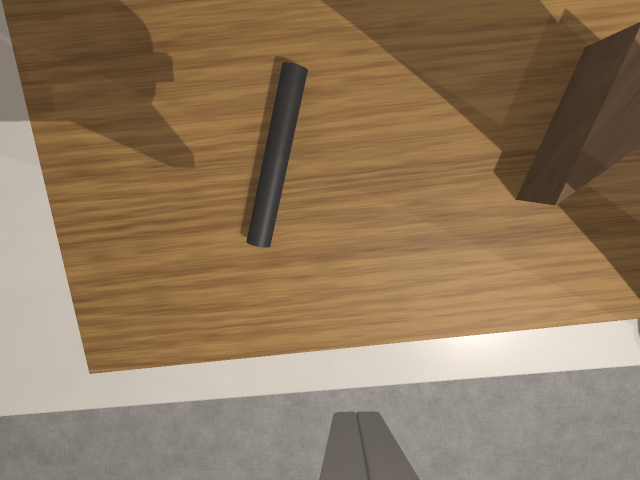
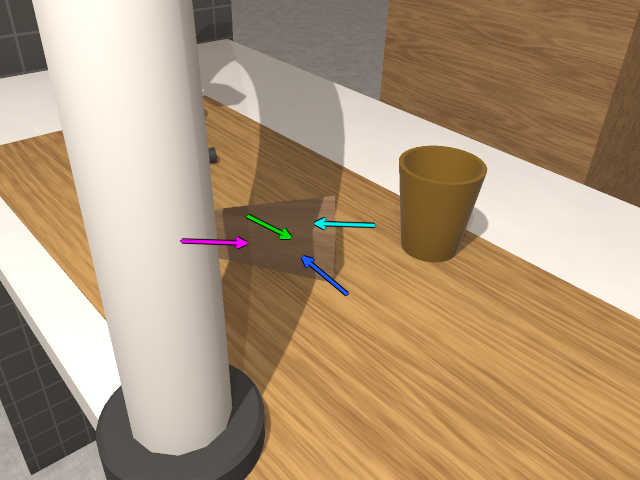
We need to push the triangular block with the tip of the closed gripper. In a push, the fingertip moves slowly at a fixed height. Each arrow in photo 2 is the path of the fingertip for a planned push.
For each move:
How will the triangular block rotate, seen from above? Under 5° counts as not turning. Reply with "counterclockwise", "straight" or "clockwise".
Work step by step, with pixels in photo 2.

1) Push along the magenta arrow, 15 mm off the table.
Center of mass: [291, 236]
Path: [182, 240] to [245, 243]
Looking along the push, its line passes 1 mm right of the center of mass.
That leaves almost no lever to turn it.
Answer: straight
